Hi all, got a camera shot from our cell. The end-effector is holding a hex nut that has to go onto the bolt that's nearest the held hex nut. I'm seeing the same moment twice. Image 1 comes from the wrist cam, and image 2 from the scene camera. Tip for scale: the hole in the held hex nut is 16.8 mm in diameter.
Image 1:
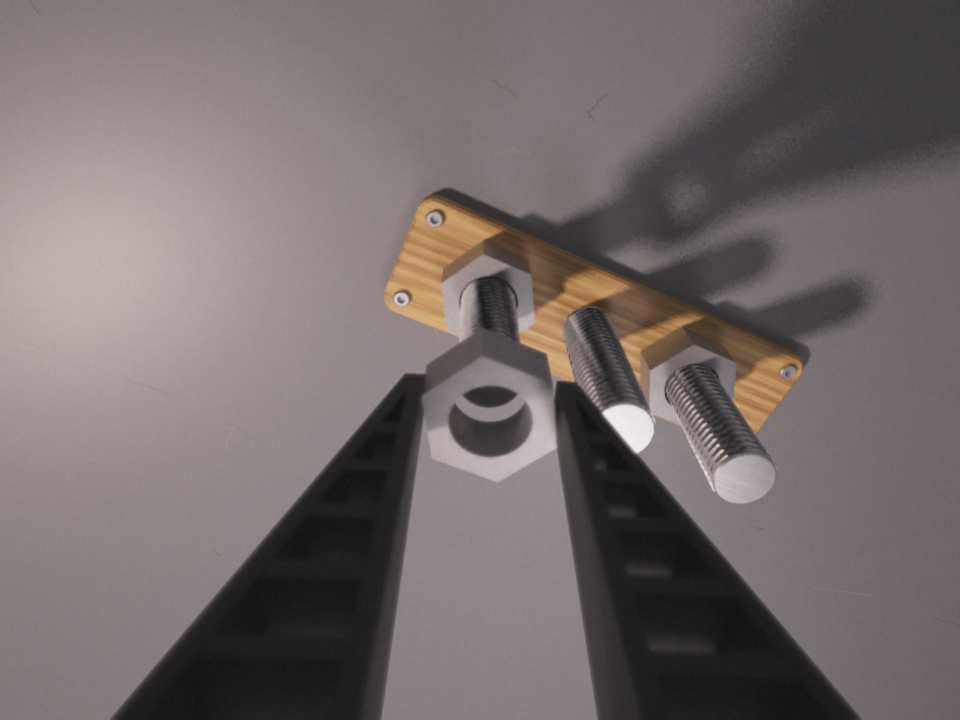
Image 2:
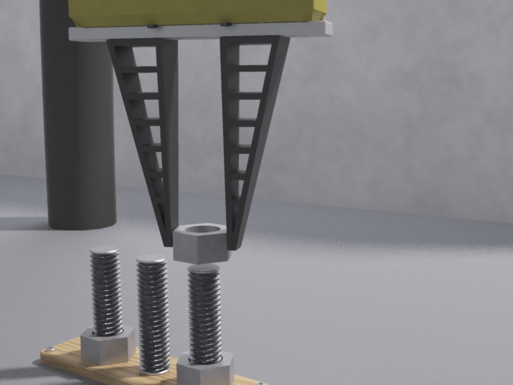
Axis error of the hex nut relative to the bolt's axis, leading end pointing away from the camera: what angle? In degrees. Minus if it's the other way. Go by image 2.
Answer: 0.0
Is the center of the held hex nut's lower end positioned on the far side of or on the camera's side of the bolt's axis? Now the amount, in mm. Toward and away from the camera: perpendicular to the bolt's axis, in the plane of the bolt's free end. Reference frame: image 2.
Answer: 0.4 mm to the camera's side
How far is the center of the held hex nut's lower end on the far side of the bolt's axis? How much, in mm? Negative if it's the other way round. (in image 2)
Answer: -0.4
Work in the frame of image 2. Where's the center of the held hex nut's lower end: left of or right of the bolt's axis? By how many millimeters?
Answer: 0.1 mm left
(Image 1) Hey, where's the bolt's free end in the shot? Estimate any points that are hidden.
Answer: [489, 379]
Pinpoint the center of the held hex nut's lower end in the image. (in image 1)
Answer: [489, 388]
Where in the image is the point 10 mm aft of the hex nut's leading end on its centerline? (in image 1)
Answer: [490, 413]
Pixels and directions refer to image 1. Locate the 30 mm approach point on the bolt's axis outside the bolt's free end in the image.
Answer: [490, 457]
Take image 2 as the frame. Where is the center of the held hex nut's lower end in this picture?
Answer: [203, 257]
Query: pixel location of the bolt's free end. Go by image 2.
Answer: [203, 267]
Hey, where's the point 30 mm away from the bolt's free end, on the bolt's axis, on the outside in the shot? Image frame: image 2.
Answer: [202, 204]
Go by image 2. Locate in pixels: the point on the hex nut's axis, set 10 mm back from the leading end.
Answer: [202, 236]
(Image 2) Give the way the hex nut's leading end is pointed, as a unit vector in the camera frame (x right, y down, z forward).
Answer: [0.01, 0.99, 0.16]
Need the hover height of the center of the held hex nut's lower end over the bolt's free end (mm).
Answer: 4.9
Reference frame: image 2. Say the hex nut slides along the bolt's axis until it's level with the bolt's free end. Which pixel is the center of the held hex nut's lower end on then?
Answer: [203, 267]
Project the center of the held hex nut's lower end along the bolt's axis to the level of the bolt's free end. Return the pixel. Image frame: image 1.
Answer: [489, 378]
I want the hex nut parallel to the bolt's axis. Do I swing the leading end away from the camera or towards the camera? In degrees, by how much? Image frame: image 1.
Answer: 0.0°
